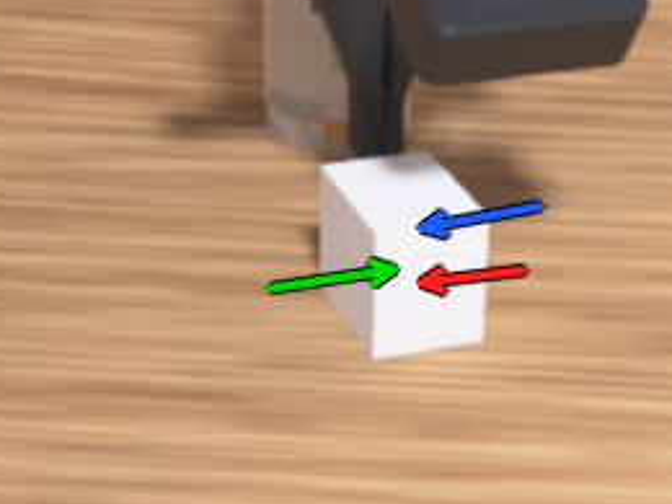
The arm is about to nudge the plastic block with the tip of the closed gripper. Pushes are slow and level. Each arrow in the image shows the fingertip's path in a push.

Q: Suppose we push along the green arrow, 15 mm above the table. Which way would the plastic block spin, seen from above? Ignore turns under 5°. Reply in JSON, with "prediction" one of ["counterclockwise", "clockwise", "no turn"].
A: {"prediction": "no turn"}
